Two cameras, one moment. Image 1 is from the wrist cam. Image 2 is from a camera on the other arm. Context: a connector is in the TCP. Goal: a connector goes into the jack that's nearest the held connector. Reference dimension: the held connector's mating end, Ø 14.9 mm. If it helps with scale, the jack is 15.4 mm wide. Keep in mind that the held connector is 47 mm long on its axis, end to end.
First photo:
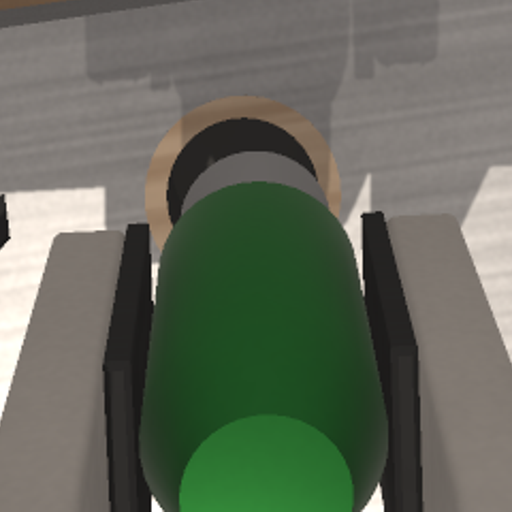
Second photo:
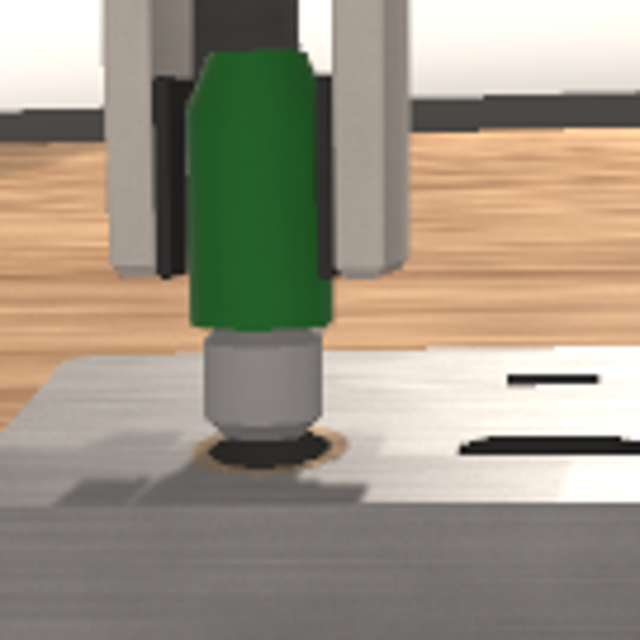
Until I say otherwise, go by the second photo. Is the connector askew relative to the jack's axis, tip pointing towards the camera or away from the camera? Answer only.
towards
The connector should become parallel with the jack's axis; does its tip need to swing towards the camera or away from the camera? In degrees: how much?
9° away
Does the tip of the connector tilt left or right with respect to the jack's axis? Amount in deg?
3° left
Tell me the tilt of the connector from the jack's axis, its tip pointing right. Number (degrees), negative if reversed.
-3
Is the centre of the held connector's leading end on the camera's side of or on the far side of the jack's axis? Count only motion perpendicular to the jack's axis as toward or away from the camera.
far side
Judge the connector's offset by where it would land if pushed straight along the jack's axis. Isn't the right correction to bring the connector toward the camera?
Yes
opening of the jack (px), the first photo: (243, 195)
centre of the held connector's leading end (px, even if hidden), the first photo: (255, 215)
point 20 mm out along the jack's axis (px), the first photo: (245, 248)
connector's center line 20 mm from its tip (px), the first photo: (259, 310)
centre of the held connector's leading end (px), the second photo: (264, 433)
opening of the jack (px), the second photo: (270, 448)
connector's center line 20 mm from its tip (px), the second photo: (261, 274)
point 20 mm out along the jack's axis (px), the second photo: (259, 293)
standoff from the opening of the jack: 0.001 m
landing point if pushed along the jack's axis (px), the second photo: (264, 444)
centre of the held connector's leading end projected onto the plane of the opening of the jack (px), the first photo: (255, 212)
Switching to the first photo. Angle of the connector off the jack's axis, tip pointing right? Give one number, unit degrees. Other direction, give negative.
0
